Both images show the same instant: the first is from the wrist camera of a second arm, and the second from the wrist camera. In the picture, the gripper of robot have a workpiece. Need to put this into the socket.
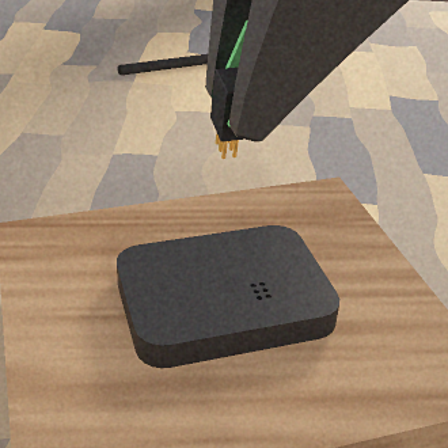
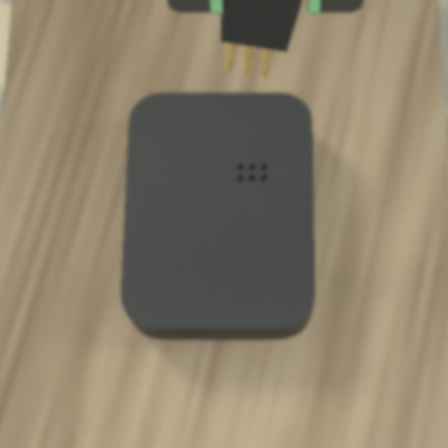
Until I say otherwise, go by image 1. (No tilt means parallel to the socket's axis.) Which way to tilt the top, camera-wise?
Away from the camera.
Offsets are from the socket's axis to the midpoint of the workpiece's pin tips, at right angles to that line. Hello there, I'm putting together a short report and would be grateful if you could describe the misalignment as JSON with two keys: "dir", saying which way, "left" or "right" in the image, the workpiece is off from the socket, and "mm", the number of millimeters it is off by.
{"dir": "left", "mm": 11}
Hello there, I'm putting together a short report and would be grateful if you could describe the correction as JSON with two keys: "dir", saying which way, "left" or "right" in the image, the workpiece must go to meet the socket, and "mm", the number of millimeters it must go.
{"dir": "right", "mm": 11}
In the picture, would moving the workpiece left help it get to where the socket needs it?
No
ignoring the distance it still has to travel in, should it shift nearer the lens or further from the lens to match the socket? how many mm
further from the lens, 4 mm
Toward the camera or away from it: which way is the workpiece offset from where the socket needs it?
Toward
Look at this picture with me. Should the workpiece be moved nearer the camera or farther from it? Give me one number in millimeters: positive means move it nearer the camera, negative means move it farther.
-4 mm
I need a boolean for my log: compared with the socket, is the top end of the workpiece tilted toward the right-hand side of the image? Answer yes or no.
yes
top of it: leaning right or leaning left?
right
